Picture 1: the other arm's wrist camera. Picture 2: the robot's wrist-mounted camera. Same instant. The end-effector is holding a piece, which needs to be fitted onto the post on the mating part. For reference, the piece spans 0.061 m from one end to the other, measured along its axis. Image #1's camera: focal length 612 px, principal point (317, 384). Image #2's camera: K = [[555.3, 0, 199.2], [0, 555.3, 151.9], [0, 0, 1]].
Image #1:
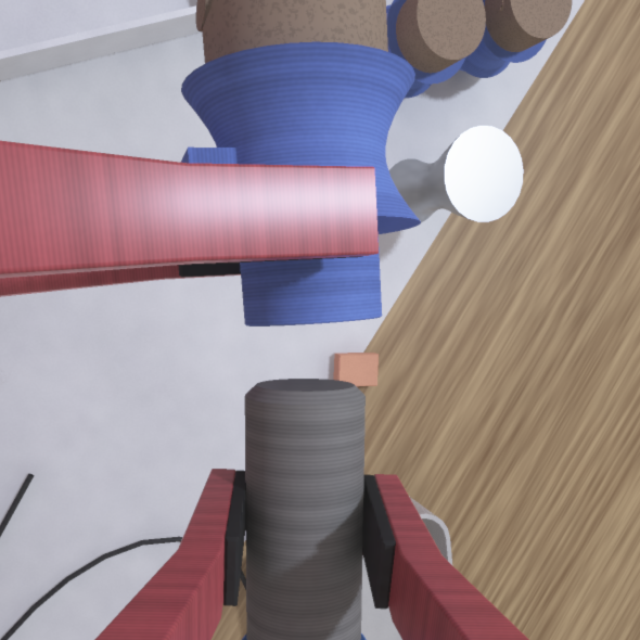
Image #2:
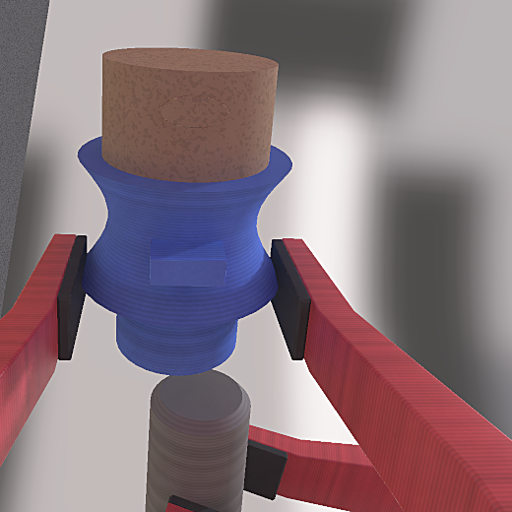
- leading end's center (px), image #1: (313, 321)
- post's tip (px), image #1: (305, 384)
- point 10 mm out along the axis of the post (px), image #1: (305, 329)
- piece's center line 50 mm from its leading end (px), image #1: (295, 41)
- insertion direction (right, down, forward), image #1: [-0.01, 0.99, 0.13]
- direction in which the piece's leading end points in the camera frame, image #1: [0.06, 0.99, 0.14]
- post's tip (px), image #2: (201, 392)
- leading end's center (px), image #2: (176, 336)
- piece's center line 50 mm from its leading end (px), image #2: (187, 113)
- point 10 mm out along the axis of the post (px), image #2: (204, 351)
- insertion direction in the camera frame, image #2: [-0.06, 0.97, 0.22]
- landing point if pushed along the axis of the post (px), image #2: (173, 382)
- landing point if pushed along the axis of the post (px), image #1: (313, 380)

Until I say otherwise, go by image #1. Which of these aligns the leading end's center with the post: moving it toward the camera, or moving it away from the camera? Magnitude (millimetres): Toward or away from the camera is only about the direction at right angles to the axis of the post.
toward, 6.7 mm

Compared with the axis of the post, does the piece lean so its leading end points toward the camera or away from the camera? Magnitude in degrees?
away, 1°

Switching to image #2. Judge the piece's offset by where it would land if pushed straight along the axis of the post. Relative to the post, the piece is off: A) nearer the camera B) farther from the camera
B

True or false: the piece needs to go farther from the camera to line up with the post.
False
